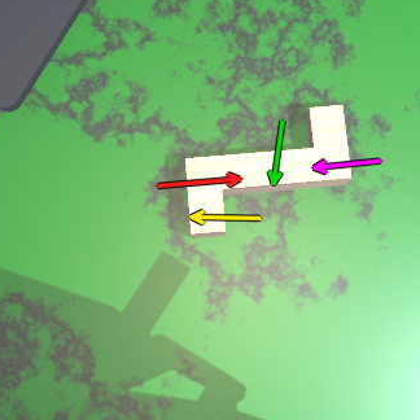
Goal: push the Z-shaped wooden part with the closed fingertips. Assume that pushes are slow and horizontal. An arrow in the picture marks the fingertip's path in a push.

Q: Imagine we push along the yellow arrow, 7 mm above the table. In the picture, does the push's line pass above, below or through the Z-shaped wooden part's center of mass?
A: Below it

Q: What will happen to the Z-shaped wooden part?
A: It slides, and turns clockwise by about 15° (seen from above).
